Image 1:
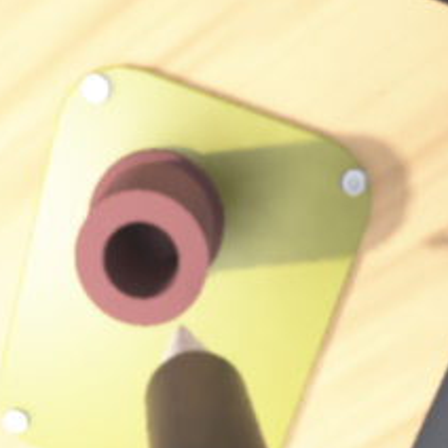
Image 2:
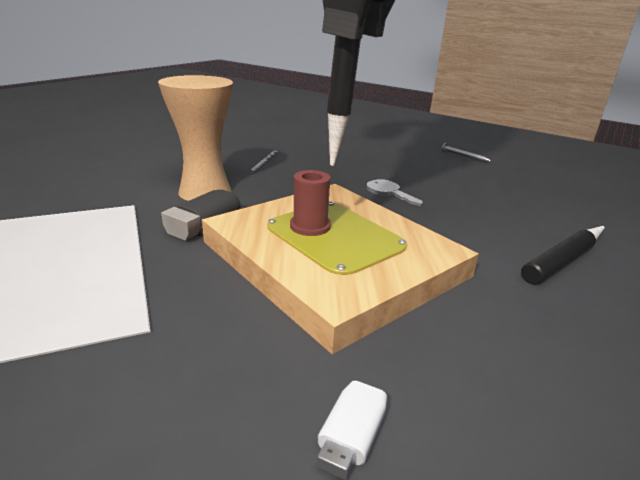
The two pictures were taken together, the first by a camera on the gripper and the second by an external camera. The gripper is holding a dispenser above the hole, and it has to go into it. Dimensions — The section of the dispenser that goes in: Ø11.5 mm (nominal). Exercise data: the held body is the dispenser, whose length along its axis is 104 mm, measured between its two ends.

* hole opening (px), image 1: (141, 261)
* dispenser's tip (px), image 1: (181, 332)
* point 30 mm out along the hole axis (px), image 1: (120, 314)
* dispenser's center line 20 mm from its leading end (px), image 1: (191, 375)
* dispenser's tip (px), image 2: (332, 164)
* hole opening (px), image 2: (312, 176)
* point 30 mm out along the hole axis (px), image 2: (314, 124)
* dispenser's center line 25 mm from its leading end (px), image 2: (337, 120)
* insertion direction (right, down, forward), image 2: [-0.05, 0.87, 0.48]
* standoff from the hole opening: 7.4 mm
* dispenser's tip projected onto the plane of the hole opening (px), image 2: (331, 177)
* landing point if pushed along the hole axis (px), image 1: (184, 318)
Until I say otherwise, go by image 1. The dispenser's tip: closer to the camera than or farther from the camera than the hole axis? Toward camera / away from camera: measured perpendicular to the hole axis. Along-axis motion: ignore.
farther
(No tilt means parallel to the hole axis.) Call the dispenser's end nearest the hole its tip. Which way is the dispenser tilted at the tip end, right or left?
Left
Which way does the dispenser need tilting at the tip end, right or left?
Right
